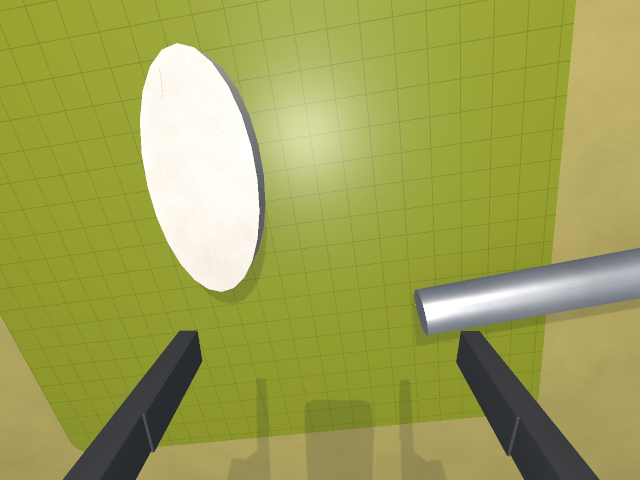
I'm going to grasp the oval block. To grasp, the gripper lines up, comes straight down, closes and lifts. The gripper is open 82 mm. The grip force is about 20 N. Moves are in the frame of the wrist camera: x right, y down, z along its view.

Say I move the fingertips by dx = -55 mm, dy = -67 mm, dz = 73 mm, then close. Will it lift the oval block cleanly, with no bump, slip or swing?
Yes

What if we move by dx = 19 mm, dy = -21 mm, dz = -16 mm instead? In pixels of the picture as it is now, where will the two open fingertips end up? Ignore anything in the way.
(247, 288) and (556, 287)

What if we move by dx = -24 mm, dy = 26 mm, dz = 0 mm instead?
(126, 426) and (383, 428)

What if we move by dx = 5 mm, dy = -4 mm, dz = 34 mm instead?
(241, 310) and (435, 310)

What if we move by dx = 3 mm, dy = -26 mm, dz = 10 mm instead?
(219, 263) and (454, 262)

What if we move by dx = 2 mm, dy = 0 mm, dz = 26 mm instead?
(230, 324) and (435, 324)

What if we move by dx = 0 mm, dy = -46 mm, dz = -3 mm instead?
(196, 202) and (462, 200)

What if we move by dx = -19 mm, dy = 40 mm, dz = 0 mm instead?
(139, 471) and (396, 474)

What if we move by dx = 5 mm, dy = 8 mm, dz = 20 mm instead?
(233, 350) and (449, 351)
